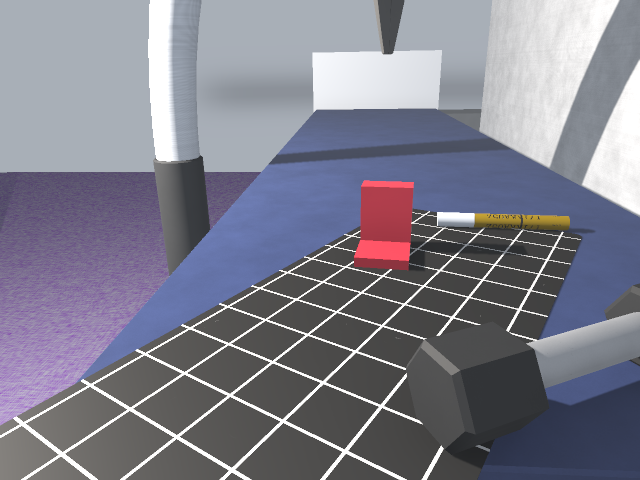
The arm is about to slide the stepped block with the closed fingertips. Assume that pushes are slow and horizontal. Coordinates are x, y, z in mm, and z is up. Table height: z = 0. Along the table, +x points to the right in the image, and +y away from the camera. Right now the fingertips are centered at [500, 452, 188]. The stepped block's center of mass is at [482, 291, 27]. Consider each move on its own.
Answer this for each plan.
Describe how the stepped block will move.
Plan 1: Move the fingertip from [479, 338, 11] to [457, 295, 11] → It slides, and turns counterclockwise by about 35° (seen from above).
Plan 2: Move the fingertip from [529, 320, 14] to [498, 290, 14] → It slides, and turns clockwise by about 30° (seen from above).
